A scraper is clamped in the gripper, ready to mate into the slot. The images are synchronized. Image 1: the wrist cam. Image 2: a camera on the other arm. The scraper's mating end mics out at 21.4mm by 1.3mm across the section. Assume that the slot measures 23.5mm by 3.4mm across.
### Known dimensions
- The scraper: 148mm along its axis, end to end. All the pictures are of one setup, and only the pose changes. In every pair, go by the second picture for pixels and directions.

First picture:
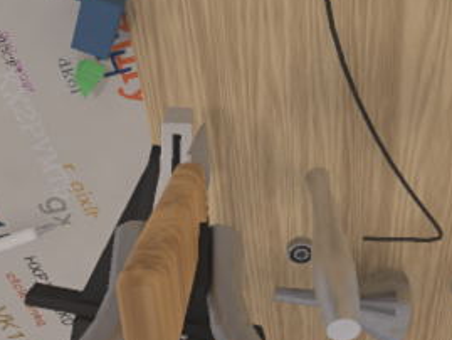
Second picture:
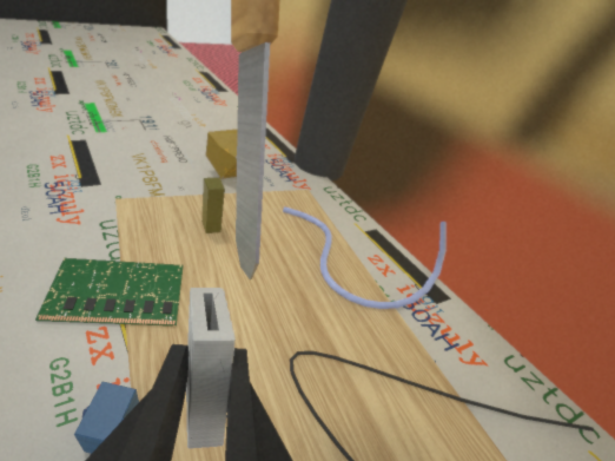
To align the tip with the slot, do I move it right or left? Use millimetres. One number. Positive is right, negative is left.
-10.5

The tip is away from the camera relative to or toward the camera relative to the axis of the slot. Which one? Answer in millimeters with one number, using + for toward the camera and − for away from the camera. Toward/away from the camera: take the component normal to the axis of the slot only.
-10.3

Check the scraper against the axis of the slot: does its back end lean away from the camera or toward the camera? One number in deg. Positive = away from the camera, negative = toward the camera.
-0.6

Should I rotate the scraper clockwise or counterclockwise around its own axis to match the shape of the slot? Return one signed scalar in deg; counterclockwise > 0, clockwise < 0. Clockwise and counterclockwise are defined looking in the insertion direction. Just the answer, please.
-8.2

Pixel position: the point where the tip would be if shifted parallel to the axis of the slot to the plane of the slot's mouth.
(242, 297)

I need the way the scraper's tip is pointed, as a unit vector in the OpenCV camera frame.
[-0.03, 0.90, 0.44]

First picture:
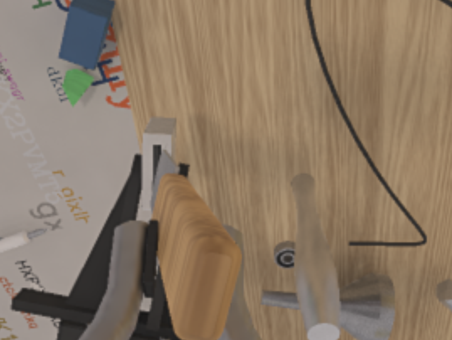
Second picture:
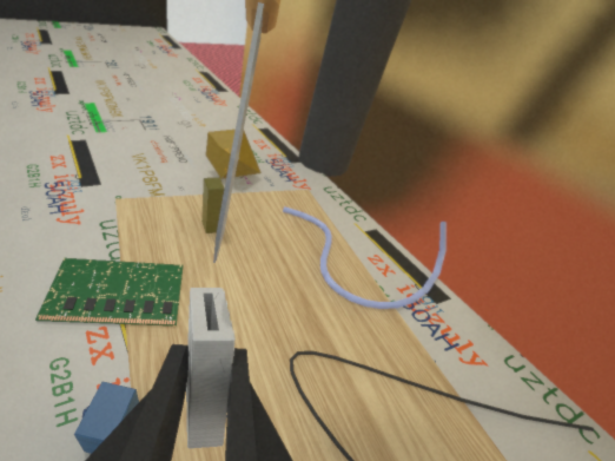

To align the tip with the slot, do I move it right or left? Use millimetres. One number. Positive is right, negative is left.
-0.6

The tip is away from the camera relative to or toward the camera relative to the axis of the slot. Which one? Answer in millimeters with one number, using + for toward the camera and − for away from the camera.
-3.5

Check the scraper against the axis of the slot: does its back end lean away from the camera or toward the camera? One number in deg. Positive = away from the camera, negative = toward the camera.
7.3

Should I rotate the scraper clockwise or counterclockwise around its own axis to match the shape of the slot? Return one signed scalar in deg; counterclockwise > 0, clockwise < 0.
11.3

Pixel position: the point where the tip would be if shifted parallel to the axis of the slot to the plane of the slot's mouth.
(212, 304)

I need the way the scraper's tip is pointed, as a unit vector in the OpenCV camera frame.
[-0.21, 0.93, 0.30]
